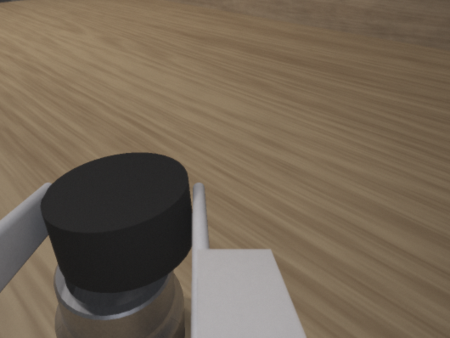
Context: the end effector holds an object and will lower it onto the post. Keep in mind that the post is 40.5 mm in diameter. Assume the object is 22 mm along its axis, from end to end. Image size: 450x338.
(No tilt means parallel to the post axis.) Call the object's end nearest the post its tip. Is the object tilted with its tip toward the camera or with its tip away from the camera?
It's tilted 7° with its tip toward the camera.

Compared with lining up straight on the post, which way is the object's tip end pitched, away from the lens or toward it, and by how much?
Toward the lens, 7°

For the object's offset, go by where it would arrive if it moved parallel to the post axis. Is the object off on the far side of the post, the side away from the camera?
Yes

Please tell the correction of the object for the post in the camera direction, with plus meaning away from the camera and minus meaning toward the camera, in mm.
-3 mm

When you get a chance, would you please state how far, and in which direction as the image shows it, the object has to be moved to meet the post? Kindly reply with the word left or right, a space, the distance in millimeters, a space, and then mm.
left 6 mm

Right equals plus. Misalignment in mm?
6 mm

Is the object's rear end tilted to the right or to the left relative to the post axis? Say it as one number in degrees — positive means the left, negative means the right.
+4

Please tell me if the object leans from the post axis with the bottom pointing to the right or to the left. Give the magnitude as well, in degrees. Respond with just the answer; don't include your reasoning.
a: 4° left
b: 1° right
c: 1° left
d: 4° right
d

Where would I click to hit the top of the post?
[114, 263]

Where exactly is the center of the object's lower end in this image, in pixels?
[128, 239]

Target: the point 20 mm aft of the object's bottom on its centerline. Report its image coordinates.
[117, 190]

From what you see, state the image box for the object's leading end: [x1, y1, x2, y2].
[58, 200, 194, 293]

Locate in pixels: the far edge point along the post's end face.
[110, 225]

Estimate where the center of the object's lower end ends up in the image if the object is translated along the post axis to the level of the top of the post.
[129, 254]

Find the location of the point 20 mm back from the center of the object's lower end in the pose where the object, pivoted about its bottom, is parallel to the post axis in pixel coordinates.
[122, 193]

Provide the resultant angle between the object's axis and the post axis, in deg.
8°
